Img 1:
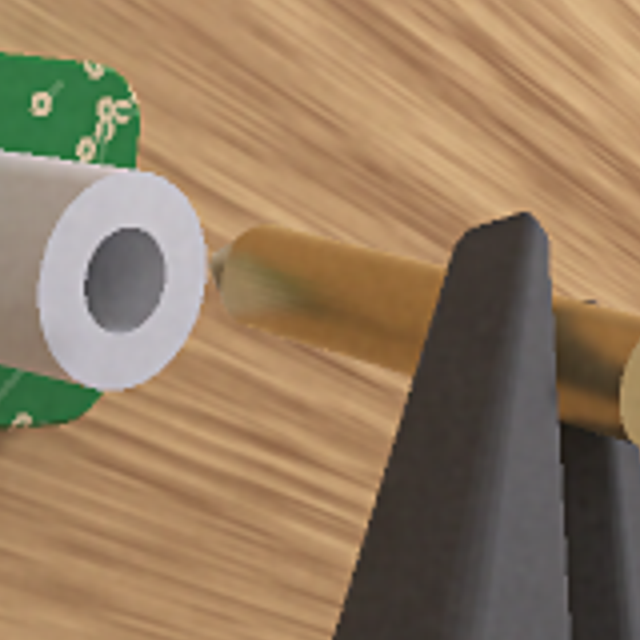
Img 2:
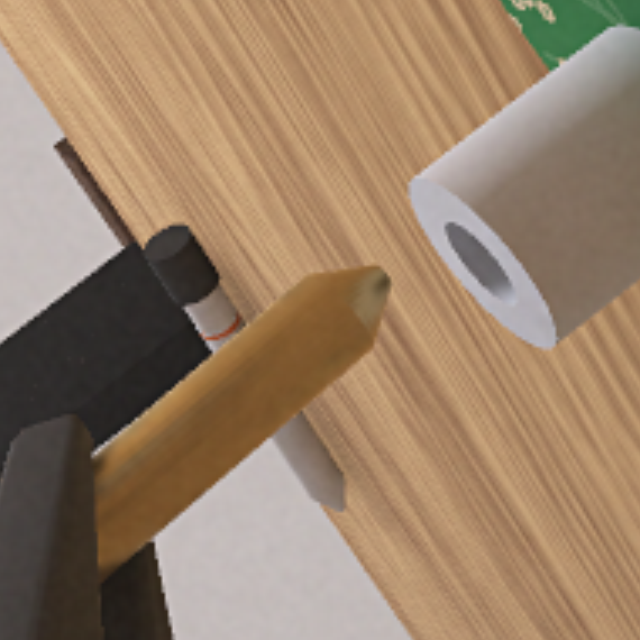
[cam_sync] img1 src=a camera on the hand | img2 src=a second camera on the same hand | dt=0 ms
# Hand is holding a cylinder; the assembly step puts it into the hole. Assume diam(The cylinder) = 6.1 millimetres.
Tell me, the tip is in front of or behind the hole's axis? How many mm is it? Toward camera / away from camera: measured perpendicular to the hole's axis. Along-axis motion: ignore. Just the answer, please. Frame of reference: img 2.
Behind, 1.0 mm

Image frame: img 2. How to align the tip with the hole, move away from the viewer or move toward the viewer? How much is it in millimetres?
Toward, 1.0 mm

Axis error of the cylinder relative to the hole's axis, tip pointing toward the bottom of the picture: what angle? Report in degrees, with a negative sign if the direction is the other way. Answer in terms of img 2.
-2.8

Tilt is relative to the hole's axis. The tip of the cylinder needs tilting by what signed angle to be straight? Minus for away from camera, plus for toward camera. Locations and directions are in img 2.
+2.6°

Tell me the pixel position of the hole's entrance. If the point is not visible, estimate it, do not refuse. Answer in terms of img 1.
[125, 280]

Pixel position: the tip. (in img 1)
[219, 263]

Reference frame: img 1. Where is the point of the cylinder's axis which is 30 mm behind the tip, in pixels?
[621, 375]

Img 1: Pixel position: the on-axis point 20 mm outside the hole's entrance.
[375, 330]

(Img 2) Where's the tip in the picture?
[382, 274]

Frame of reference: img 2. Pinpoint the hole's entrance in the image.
[480, 263]

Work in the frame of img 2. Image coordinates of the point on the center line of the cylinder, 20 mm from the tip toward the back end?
[139, 483]

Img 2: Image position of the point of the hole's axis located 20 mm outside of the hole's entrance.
[223, 462]

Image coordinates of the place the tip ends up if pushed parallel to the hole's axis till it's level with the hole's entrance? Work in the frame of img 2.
[444, 227]

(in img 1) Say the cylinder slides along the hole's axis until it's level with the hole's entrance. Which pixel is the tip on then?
[163, 253]

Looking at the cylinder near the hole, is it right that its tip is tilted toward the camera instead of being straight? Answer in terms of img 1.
No

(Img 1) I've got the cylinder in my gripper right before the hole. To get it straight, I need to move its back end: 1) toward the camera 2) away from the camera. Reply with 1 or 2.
2
